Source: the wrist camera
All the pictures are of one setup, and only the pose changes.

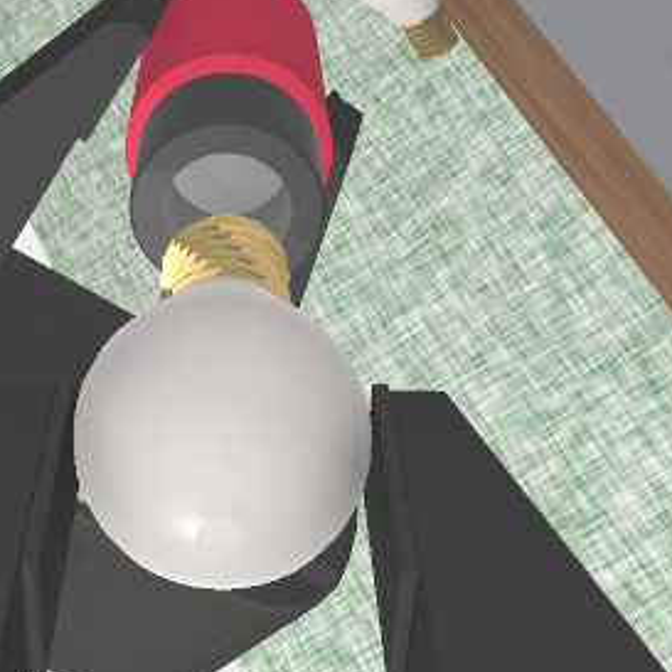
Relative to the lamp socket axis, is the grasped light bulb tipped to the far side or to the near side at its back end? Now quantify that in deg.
0°

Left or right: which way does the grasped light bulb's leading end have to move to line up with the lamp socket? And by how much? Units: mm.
0 mm

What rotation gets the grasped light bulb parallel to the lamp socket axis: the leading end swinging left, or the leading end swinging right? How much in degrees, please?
0°

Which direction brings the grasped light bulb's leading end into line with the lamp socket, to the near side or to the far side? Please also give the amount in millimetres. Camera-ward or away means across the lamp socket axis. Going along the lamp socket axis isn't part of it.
0 mm

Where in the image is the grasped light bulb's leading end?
x=225, y=268

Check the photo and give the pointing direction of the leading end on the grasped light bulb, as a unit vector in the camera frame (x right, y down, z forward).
[0.03, -0.51, 0.86]

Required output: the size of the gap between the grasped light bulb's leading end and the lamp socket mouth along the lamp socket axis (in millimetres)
11 mm

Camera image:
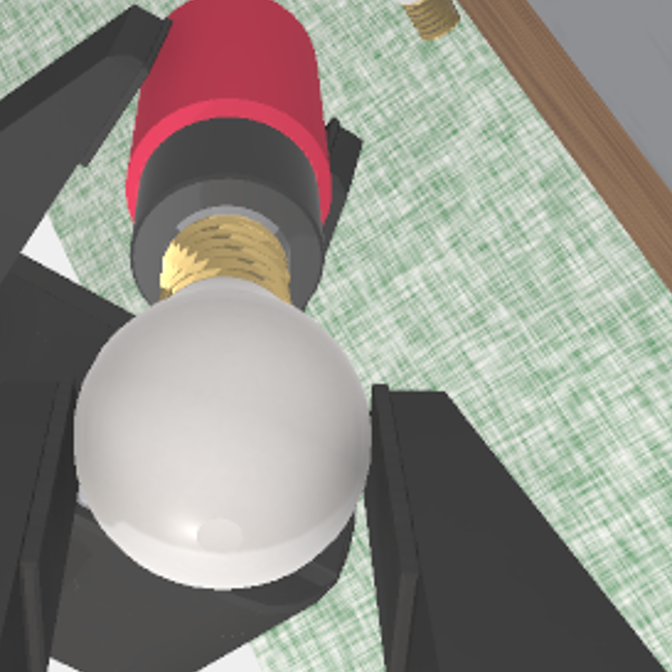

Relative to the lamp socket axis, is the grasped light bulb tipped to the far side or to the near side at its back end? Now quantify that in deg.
Near side, 3°

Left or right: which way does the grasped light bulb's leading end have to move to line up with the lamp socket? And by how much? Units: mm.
0 mm

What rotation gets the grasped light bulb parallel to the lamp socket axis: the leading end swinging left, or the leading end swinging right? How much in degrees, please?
0°

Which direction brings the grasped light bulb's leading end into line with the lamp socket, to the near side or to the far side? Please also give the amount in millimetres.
Far side, 5 mm

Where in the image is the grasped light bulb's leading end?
x=225, y=268

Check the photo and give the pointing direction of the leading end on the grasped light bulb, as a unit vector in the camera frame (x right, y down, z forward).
[0.03, -0.51, 0.86]

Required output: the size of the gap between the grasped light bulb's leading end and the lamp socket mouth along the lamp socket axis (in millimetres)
10 mm

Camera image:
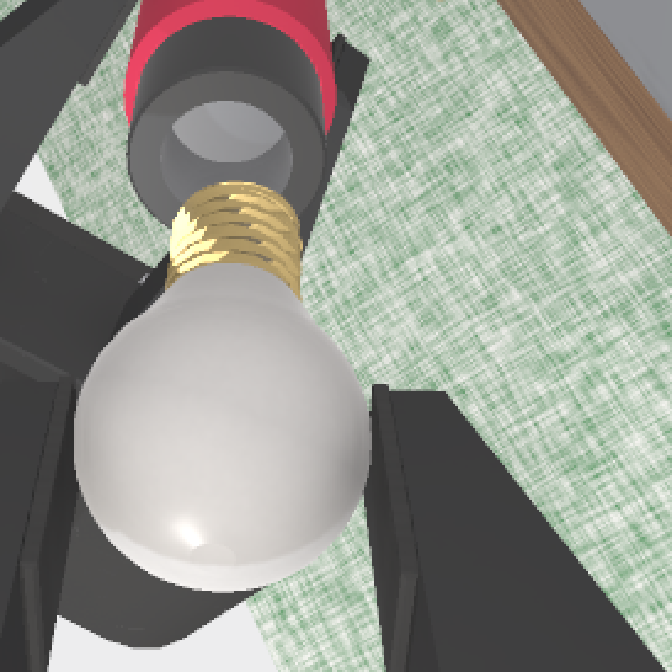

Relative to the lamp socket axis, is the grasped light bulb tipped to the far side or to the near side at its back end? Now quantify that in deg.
Far side, 7°

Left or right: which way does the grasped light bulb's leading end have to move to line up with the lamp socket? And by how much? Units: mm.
Left, 1 mm

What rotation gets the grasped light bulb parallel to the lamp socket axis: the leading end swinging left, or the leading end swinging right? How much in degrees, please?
Left, 2°

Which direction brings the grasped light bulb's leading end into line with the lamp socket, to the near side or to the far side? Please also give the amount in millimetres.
Near side, 1 mm

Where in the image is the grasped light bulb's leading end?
x=237, y=230

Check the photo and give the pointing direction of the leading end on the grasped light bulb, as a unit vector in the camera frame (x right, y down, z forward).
[0.07, -0.65, 0.76]

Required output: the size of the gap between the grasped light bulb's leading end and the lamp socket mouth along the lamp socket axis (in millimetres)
12 mm

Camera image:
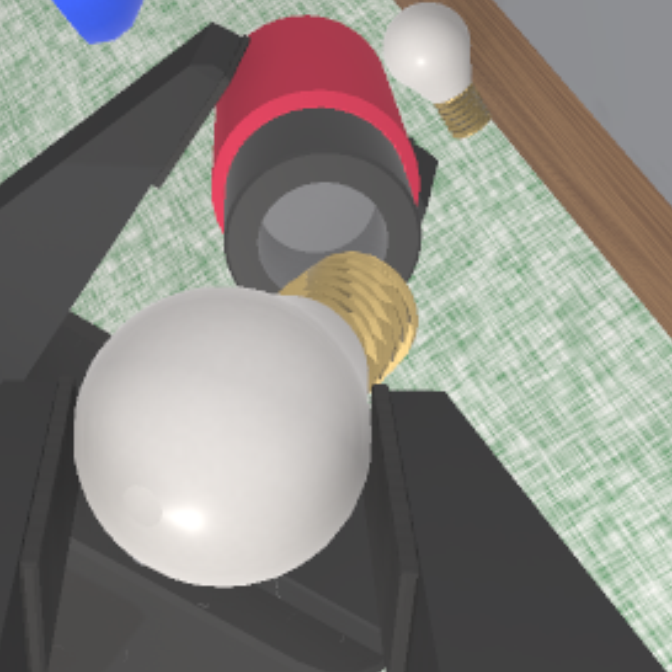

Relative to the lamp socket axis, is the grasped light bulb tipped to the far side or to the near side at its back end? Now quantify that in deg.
Near side, 8°

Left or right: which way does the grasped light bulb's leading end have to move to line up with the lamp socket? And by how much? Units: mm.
Left, 3 mm

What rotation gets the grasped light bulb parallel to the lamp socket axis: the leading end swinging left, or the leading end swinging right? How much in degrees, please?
Left, 28°

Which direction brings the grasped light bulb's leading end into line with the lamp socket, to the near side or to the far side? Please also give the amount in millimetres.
Near side, 2 mm

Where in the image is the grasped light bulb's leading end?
x=360, y=309

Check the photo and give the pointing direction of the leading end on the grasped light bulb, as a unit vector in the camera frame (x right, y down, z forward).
[0.51, -0.35, 0.79]

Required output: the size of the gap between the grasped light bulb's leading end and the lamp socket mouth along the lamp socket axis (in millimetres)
13 mm

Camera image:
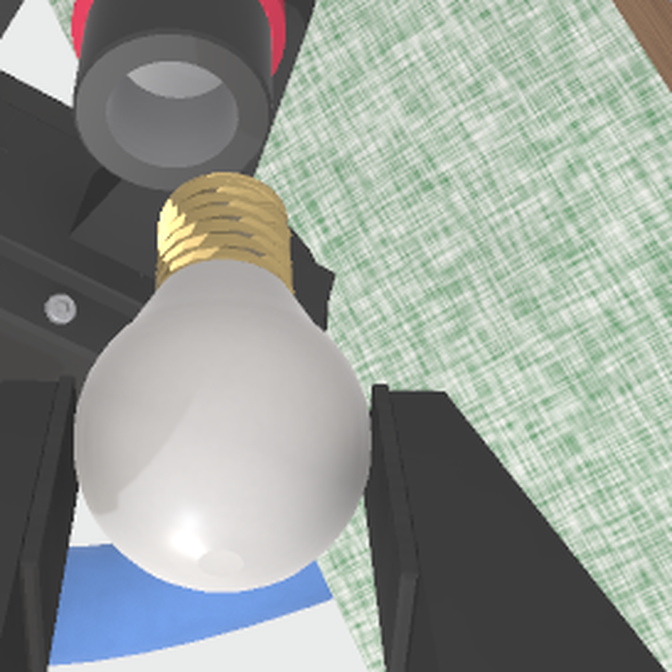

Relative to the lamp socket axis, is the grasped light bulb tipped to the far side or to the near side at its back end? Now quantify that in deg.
Near side, 1°

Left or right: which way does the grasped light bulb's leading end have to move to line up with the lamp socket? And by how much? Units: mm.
Left, 5 mm

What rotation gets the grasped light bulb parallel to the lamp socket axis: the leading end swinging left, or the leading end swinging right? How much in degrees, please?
0°

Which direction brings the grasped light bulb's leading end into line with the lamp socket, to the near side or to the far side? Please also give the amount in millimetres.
0 mm

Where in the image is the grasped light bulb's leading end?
x=224, y=220

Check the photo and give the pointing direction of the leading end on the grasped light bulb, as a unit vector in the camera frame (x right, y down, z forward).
[0.03, -0.68, 0.73]

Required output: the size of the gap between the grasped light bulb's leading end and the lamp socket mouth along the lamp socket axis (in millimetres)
15 mm

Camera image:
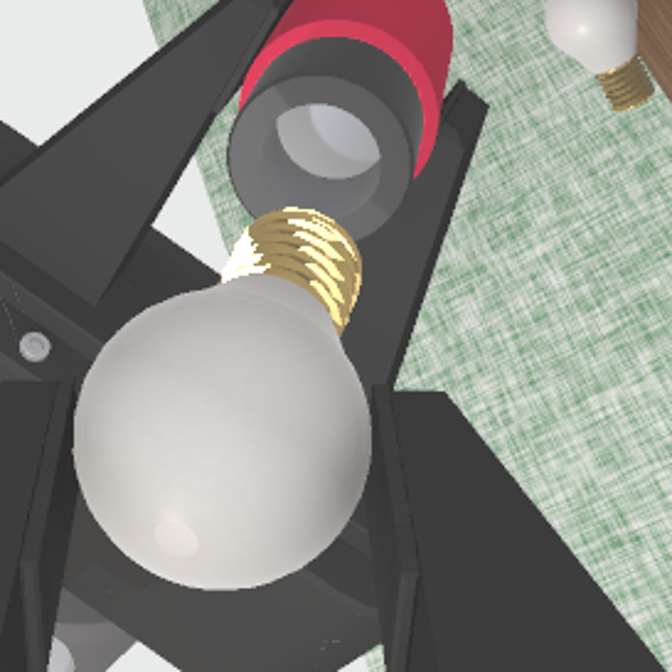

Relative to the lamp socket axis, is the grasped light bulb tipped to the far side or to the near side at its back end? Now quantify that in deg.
Far side, 7°

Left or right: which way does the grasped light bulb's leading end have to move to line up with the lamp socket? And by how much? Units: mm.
Left, 2 mm

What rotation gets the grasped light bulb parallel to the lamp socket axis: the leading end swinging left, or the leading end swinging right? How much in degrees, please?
Left, 2°

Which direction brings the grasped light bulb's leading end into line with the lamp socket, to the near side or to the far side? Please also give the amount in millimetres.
Near side, 1 mm

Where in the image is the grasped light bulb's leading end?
x=301, y=261

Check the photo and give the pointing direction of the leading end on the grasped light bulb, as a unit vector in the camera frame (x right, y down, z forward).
[0.30, -0.53, 0.79]

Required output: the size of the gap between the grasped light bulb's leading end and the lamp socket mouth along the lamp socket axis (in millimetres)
20 mm

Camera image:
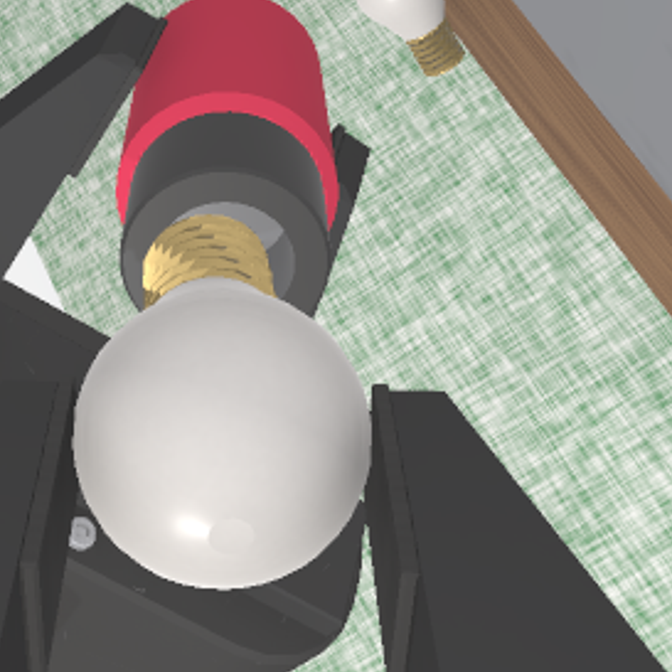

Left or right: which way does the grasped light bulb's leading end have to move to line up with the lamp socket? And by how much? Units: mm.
Right, 2 mm

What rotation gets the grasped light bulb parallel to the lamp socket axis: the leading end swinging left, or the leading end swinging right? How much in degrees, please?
Right, 4°

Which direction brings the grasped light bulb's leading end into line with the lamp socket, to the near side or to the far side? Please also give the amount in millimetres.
0 mm

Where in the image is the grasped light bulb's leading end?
x=206, y=267

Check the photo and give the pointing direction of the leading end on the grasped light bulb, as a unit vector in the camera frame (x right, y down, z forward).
[-0.04, -0.51, 0.86]

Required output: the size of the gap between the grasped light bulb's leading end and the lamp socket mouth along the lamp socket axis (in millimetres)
1 mm

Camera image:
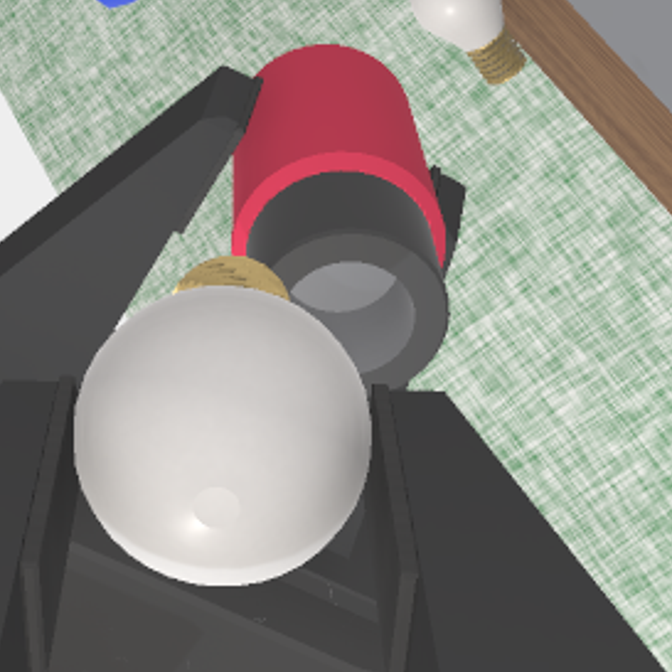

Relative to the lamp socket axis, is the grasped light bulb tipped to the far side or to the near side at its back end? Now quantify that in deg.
Near side, 11°

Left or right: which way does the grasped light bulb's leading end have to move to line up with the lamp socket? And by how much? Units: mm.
Right, 11 mm

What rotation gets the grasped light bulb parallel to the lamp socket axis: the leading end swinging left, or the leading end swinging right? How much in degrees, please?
0°

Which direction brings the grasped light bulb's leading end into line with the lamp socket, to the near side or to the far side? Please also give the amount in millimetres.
Far side, 4 mm

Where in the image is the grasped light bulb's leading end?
x=230, y=312

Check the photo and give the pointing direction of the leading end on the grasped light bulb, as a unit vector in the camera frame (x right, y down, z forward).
[0.05, -0.34, 0.94]

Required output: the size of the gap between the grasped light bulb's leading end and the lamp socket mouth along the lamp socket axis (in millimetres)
3 mm
